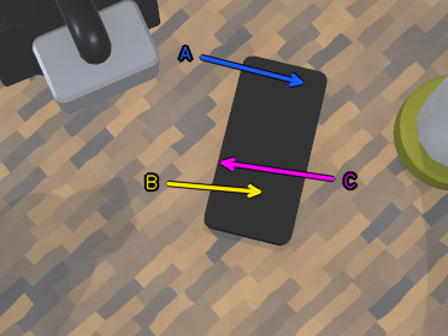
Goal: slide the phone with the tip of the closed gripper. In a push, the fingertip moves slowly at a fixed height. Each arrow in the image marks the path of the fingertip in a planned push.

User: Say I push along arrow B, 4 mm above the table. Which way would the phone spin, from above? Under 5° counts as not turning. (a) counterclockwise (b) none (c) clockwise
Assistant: a

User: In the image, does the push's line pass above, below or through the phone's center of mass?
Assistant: Below it

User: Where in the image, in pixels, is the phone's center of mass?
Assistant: (266, 149)
